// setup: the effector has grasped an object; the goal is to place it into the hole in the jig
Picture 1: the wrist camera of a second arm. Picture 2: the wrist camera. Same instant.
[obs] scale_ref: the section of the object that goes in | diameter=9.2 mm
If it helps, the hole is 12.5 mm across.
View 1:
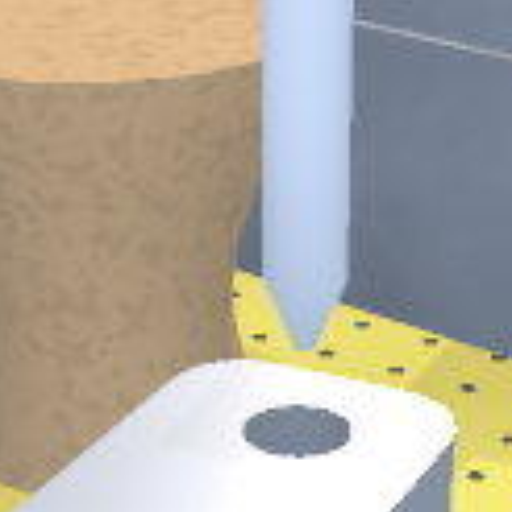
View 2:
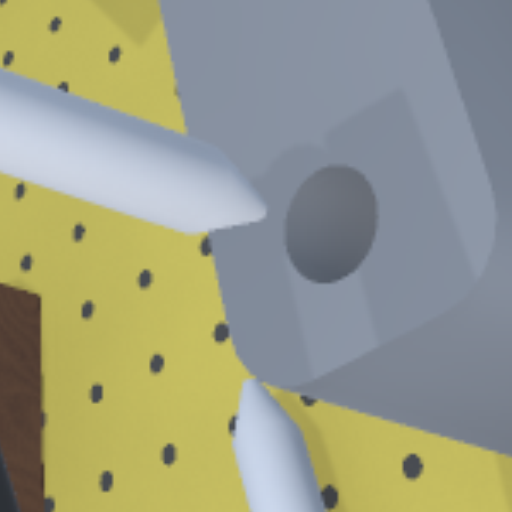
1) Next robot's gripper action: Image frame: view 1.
It's lined up and straight, so push it straight in.
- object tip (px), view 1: [304, 347]
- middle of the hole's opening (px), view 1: [297, 430]
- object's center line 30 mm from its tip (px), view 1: [306, 87]
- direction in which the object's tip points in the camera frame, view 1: [-0.02, 0.87, 0.49]
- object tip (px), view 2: [258, 209]
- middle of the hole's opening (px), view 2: [329, 223]
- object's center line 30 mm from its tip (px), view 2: [24, 128]
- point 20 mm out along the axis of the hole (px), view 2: [184, 172]
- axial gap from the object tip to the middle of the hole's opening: 10.1 mm
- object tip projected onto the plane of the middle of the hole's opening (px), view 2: [330, 234]
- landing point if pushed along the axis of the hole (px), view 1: [304, 426]
